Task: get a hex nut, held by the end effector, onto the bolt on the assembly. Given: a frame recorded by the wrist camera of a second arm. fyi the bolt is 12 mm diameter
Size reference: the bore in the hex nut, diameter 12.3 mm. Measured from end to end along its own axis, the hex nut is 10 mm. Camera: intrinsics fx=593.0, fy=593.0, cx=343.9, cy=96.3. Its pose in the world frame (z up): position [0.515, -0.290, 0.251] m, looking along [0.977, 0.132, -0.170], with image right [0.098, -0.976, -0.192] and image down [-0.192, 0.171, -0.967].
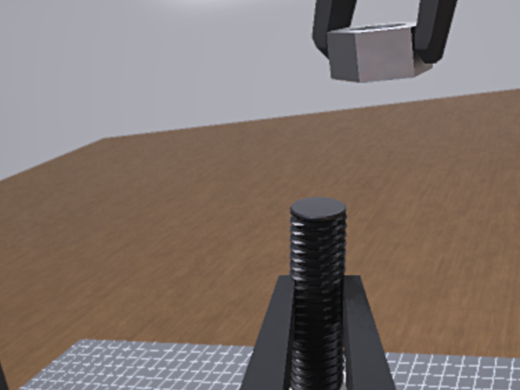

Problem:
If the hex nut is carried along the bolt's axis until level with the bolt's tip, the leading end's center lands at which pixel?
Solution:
(378, 187)

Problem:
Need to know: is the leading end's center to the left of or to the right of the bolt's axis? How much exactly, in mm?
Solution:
Right, 12.7 mm

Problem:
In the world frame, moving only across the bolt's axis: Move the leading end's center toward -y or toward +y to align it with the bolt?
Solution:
+y

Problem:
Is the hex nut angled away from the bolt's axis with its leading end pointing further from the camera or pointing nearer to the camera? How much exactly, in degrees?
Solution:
0°

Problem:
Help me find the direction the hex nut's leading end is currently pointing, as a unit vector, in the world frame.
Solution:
[-0.01, 0.09, -1.00]

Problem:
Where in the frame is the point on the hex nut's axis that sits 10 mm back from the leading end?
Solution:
(377, 27)

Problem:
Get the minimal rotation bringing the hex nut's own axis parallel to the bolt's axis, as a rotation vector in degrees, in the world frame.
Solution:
[7, 0, 0]

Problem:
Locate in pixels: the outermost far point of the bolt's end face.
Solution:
(320, 196)

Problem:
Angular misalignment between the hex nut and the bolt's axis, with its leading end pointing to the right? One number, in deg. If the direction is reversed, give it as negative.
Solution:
7

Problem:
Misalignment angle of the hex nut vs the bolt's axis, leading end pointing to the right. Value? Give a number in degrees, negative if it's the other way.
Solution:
7

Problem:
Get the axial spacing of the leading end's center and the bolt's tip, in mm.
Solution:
25.6 mm

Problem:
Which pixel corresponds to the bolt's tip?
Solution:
(318, 206)

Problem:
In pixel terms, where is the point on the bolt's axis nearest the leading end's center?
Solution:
(319, 82)

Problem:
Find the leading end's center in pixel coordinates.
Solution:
(382, 74)

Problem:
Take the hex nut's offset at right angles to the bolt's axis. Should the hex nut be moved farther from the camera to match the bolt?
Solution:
No

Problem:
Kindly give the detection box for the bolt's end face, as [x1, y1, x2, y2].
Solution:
[290, 196, 346, 217]
